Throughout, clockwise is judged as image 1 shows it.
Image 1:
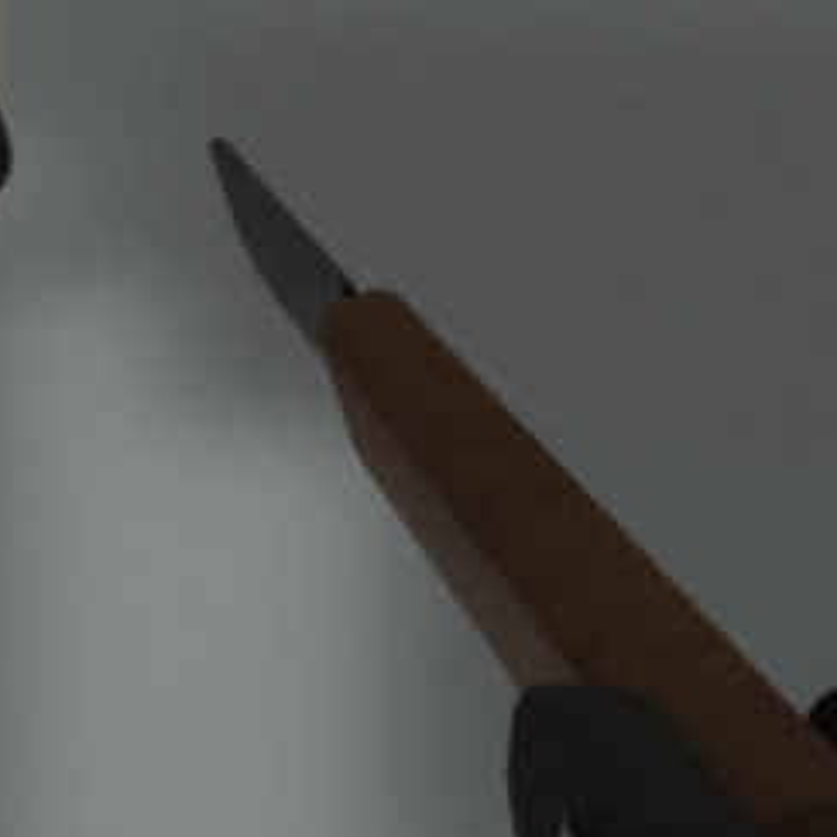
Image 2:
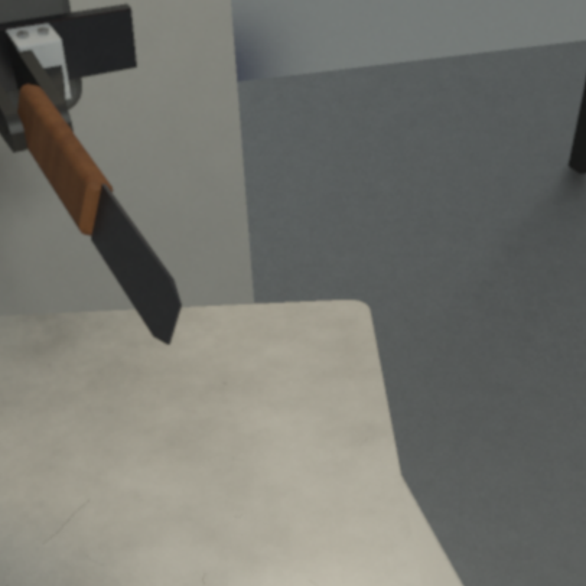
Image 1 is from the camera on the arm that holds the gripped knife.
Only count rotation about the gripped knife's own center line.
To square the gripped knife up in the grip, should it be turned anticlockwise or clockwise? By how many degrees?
clockwise, 20 deg
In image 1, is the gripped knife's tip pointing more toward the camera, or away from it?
away
